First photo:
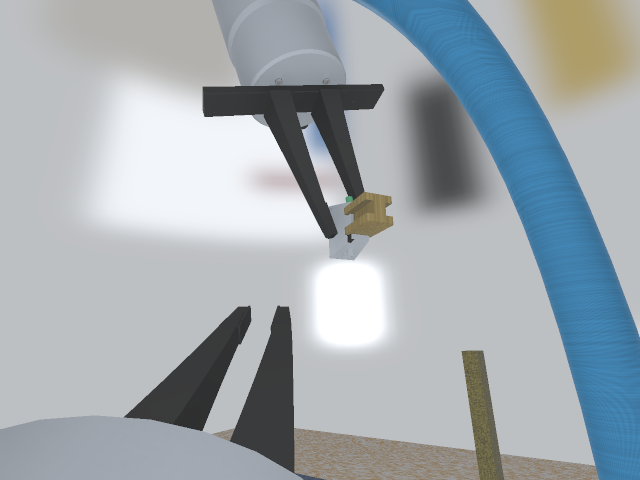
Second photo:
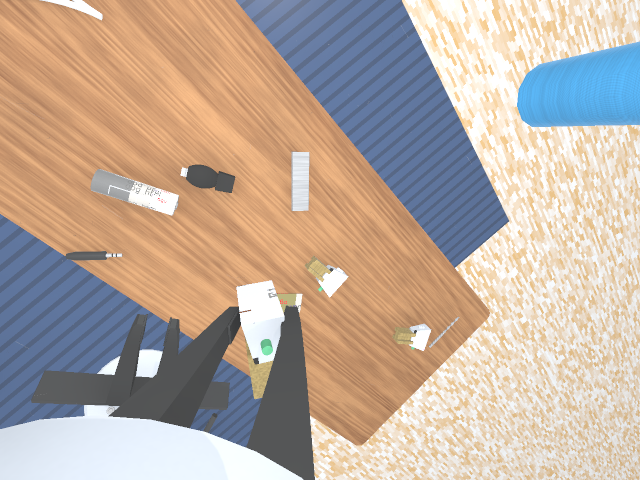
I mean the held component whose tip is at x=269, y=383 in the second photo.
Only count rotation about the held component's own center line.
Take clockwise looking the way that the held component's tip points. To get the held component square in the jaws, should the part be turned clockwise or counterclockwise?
clockwise
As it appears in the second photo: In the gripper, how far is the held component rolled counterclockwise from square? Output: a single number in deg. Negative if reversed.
+16.5
